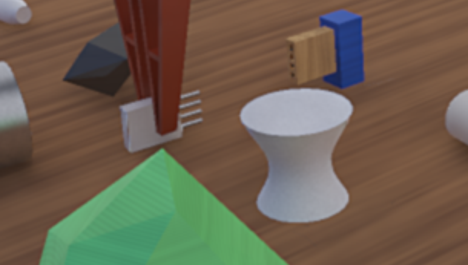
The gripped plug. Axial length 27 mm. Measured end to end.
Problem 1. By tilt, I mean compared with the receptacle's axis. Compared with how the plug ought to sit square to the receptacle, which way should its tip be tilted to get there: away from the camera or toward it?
Away from the camera

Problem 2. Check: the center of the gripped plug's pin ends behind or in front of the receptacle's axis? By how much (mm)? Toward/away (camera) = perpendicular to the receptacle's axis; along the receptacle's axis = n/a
2.3 mm behind

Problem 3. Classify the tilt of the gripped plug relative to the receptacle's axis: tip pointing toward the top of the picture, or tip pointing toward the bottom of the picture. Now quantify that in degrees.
2 deg down

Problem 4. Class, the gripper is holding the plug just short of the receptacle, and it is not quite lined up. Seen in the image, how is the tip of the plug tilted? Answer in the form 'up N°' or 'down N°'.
down 2°

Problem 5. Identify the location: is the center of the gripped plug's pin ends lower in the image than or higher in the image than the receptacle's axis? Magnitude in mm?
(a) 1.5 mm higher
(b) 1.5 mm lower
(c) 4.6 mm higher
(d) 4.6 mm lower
d

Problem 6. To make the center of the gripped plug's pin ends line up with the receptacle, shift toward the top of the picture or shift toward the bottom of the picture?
Up

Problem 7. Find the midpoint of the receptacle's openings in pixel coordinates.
[291, 61]

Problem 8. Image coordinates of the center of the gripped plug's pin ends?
[200, 106]

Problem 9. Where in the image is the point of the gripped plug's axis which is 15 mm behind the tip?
[160, 119]

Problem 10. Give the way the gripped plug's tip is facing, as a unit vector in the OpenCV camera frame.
[0.86, -0.28, 0.43]

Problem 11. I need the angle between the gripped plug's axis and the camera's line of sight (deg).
67

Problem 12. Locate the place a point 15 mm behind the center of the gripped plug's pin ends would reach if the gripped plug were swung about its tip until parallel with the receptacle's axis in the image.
[161, 120]

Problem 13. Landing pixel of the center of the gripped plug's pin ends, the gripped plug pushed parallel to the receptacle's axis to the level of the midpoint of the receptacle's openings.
[292, 75]
